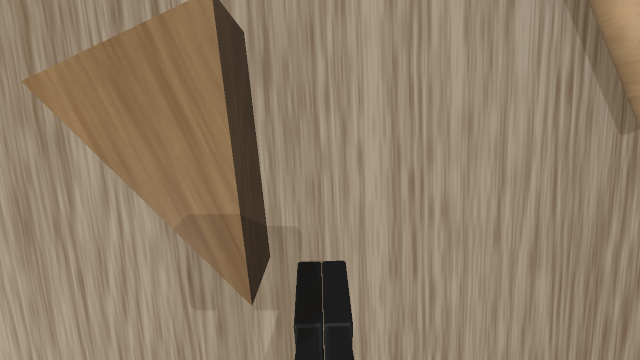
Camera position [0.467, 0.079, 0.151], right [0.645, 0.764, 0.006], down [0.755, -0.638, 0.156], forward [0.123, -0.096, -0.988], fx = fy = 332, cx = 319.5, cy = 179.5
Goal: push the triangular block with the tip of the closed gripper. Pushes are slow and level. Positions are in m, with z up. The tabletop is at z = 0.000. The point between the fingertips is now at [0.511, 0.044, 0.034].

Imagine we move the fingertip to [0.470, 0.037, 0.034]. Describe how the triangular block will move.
It slides, and turns clockwise by about 15° (seen from above).

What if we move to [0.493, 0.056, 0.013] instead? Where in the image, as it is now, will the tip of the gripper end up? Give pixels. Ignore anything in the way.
[315, 208]
